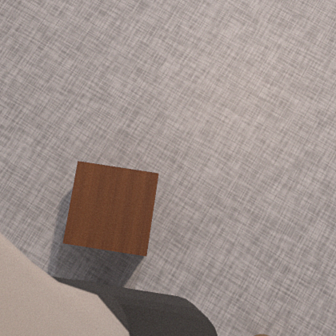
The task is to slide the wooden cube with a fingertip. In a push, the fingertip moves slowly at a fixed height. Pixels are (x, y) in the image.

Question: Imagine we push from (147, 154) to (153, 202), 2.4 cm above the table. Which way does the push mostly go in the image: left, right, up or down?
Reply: down

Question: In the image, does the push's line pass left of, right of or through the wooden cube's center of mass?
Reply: Right of it

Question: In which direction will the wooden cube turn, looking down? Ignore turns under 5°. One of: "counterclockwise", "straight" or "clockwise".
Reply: clockwise
